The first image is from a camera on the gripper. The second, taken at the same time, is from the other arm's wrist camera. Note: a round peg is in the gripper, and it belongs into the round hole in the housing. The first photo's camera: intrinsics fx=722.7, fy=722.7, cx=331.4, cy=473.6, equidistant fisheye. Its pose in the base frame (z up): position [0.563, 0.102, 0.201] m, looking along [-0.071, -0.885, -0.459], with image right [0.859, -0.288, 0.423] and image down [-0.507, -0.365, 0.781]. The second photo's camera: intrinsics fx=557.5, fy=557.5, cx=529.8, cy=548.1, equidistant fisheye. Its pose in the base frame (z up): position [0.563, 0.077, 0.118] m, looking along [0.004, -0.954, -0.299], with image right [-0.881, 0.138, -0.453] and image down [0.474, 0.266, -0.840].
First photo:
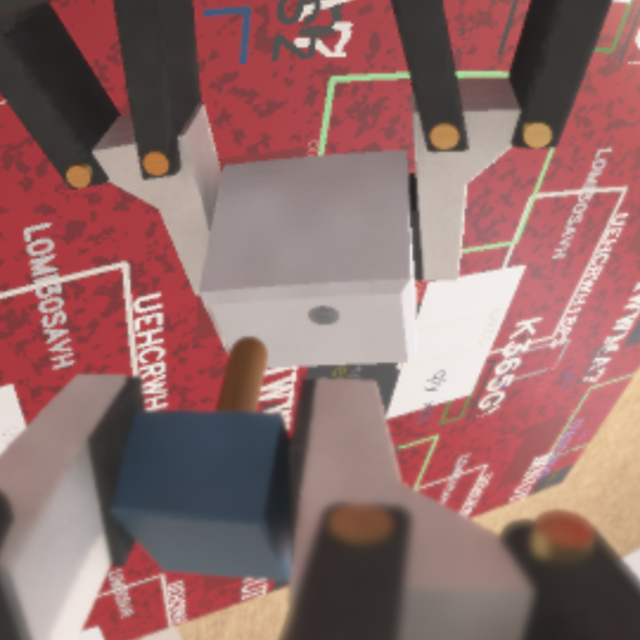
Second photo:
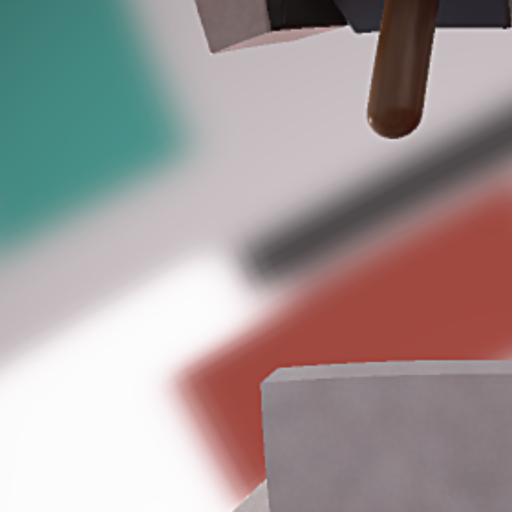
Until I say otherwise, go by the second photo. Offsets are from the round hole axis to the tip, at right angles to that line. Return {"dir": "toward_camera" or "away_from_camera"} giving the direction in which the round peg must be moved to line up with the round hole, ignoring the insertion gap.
{"dir": "away_from_camera"}
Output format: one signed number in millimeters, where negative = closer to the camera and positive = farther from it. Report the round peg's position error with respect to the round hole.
-22
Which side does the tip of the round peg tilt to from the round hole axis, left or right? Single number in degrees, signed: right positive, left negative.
-3
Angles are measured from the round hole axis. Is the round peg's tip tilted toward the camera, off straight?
No.
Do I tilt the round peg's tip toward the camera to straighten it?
Yes.
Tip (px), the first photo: [252, 340]
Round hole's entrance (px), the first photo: [323, 315]
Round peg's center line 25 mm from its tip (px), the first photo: [212, 516]
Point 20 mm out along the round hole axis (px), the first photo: [317, 420]
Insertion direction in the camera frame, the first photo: [0.04, -0.91, 0.41]
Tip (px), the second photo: [391, 137]
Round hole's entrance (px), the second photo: [392, 362]
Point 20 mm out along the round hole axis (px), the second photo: [395, 206]
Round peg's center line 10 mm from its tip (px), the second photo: [405, 42]
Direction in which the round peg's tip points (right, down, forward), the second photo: [-0.09, 0.92, 0.38]
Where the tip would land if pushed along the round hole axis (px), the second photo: [384, 357]
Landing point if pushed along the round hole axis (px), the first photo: [266, 228]
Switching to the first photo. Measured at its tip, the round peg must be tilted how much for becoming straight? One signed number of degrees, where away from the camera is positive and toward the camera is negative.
-3°
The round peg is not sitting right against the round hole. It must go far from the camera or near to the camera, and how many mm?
Far from the camera, by 20 mm.
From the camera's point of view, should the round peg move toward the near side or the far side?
Toward the far side.
